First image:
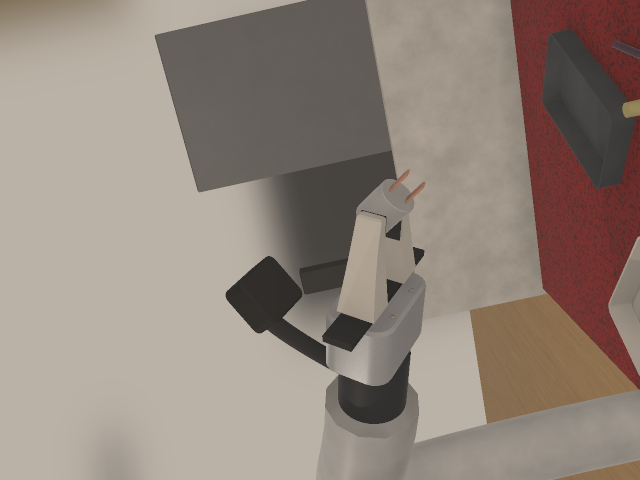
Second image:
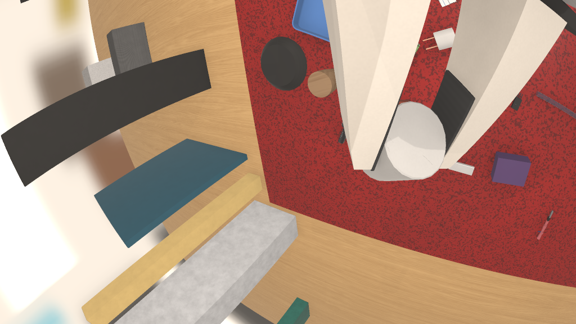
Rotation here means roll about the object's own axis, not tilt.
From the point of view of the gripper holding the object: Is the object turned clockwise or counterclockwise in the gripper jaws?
clockwise
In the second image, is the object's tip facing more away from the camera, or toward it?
away
